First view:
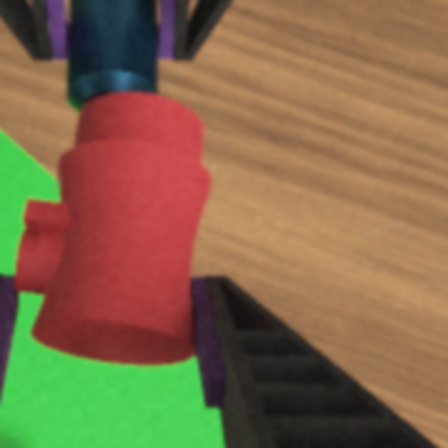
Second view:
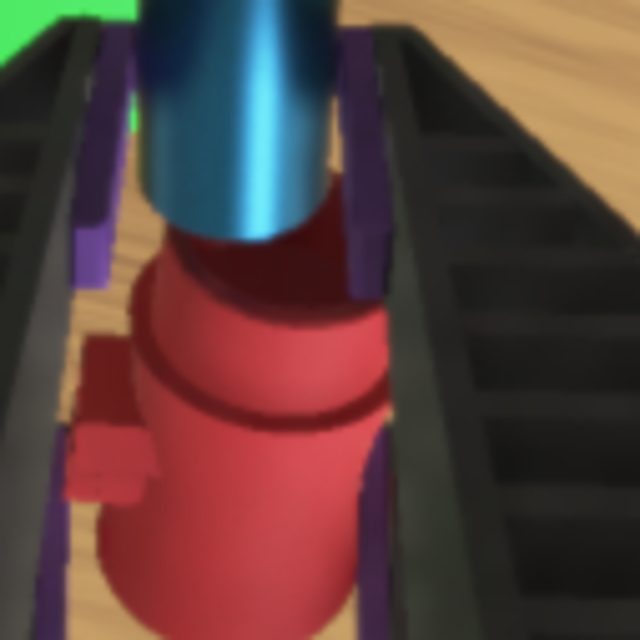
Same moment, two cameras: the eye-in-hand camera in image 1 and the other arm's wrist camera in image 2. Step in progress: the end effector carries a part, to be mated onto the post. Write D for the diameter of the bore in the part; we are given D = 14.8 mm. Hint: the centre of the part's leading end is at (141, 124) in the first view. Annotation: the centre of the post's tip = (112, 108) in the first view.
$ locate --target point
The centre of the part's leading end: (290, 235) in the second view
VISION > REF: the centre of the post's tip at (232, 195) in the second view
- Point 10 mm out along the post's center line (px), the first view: (111, 170)
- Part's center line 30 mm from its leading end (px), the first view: (115, 324)
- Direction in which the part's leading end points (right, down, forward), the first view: [0.12, -0.92, 0.36]
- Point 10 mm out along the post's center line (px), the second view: (229, 300)
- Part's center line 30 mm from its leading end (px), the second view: (232, 517)
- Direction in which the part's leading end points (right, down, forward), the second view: [0.16, -0.85, -0.51]
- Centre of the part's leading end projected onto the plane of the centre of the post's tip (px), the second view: (292, 202)
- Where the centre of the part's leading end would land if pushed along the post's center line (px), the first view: (141, 106)
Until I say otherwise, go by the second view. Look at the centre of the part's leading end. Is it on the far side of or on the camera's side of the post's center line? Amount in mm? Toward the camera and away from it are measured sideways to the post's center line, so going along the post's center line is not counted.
Camera's side, 0.5 mm
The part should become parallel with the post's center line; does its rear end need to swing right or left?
Right
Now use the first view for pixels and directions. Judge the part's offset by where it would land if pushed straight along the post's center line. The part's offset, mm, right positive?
4.2 mm
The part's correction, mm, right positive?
-4.2 mm
